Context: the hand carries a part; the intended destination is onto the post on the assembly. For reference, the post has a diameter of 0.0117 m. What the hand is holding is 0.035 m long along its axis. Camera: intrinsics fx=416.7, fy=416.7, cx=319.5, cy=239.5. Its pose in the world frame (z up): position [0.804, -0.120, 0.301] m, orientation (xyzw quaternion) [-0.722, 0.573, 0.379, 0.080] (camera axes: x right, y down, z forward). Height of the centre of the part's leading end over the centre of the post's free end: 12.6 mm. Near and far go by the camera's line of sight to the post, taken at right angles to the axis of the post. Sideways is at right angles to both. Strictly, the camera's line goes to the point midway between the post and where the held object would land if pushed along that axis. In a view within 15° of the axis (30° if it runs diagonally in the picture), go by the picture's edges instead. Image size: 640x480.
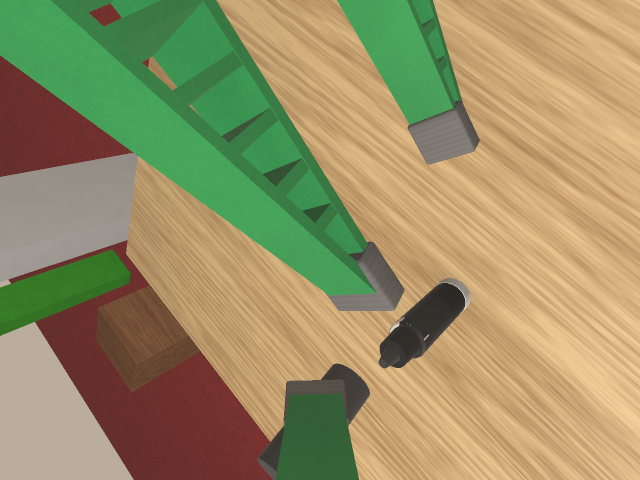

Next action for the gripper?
Swing the part's tail end 9° up in the image and 15° closer to the camera, pivoting on its leading end. Move the part 3.2 mm down in the image and 2.3 mm closer to the camera. Then slide it straight on.
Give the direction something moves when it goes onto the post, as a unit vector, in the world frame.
[0.00, 0.00, -1.00]
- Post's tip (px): (382, 363)
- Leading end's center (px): (350, 380)
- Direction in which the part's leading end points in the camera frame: [0.61, -0.58, 0.54]
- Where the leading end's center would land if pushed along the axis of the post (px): (372, 359)
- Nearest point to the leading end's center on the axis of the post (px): (361, 385)
